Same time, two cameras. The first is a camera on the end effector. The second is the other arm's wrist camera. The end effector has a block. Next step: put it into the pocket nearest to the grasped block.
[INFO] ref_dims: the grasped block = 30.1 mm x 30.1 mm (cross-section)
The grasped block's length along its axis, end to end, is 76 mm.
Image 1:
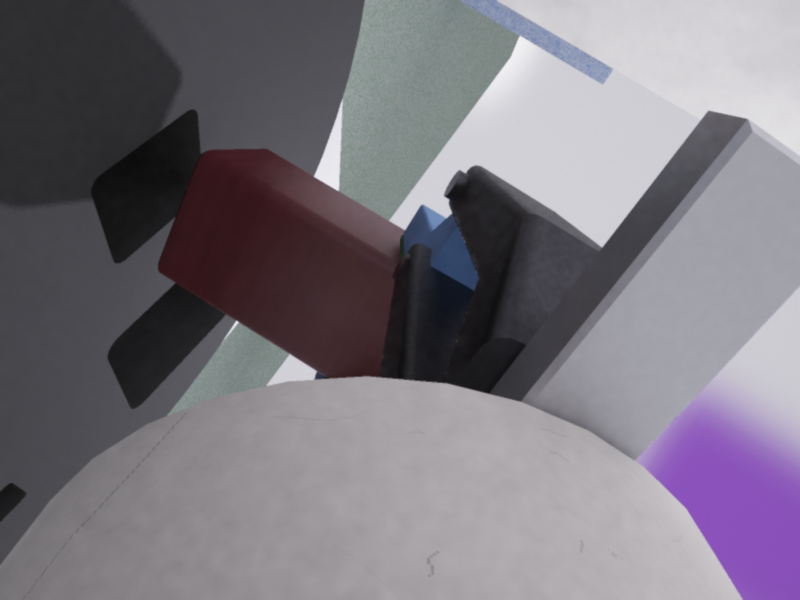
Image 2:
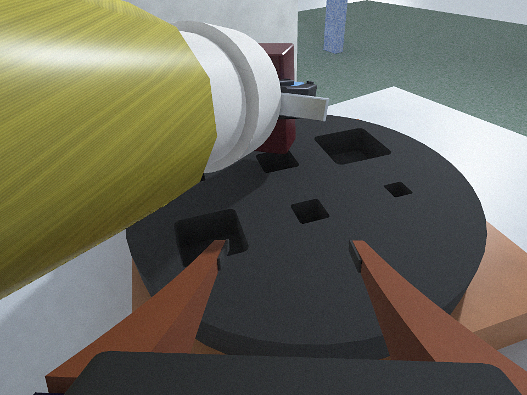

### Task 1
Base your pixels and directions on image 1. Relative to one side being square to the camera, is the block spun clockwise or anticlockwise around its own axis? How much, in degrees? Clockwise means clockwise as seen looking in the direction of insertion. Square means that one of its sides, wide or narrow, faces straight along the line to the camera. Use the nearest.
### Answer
Anticlockwise, 22°
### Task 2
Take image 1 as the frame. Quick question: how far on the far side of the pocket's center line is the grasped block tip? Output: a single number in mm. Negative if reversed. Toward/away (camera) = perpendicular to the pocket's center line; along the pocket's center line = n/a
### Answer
1.9
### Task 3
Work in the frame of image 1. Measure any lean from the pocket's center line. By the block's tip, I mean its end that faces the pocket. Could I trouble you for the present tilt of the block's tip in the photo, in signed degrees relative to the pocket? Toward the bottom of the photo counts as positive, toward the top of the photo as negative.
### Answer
+2°
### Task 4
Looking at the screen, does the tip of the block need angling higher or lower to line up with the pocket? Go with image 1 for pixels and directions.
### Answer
Higher
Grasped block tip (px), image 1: (214, 206)
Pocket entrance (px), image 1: (154, 188)
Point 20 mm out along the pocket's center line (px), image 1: (225, 235)
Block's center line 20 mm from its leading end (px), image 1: (286, 249)
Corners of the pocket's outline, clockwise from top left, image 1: (87, 183), (197, 103), (203, 192), (115, 268)
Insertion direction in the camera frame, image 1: [-0.84, -0.54, 0.09]
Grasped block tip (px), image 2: (274, 144)
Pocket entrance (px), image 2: (276, 160)
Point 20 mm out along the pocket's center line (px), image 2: (276, 139)
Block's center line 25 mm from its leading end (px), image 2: (272, 116)
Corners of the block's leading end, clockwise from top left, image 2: (264, 134), (295, 138), (285, 154), (252, 150)
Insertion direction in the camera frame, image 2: [0.05, 0.78, 0.63]
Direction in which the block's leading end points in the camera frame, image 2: [0.08, 0.79, 0.61]
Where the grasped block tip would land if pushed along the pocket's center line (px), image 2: (274, 157)
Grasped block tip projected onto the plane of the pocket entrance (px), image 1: (168, 176)
